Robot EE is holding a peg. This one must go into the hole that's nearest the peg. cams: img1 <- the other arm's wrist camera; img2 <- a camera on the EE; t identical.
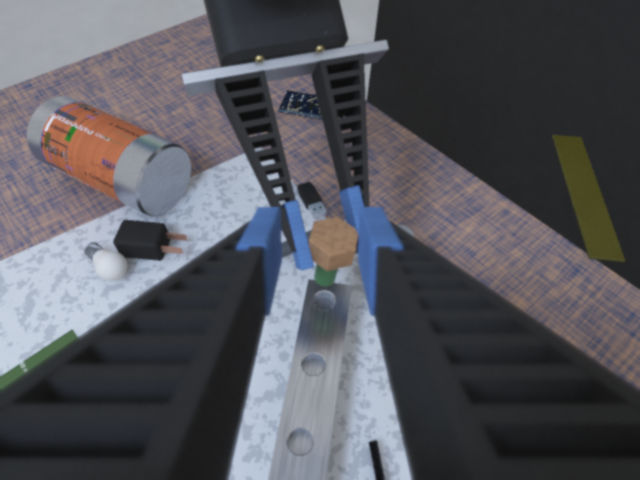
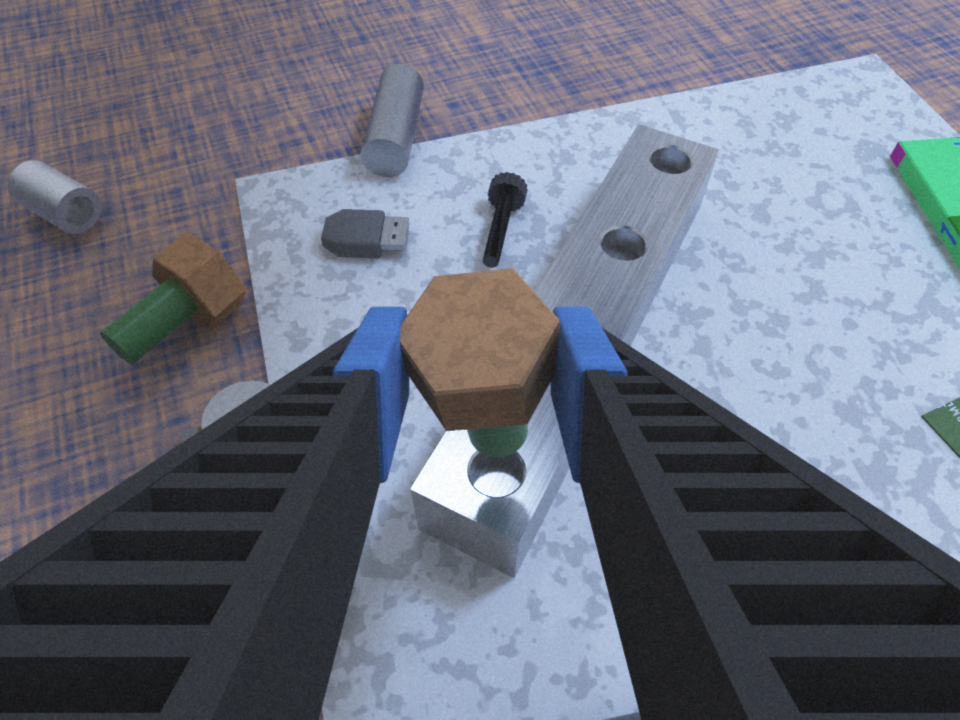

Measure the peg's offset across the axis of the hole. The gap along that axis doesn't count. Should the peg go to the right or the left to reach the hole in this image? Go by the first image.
The right
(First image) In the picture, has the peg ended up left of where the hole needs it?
Yes
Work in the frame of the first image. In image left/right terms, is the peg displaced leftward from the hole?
Yes
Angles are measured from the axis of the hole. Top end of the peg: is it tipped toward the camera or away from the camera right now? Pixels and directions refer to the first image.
away
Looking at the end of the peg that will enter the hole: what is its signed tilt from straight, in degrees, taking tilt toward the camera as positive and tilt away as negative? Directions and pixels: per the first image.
4°
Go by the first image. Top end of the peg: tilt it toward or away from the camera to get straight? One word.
toward
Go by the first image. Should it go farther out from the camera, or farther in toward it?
Farther in toward the camera, 2 mm.
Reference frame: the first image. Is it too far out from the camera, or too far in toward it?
Too far out from the camera, 2 mm.
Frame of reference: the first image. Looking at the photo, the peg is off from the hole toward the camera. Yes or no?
No
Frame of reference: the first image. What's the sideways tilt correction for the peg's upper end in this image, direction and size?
Left, 6°
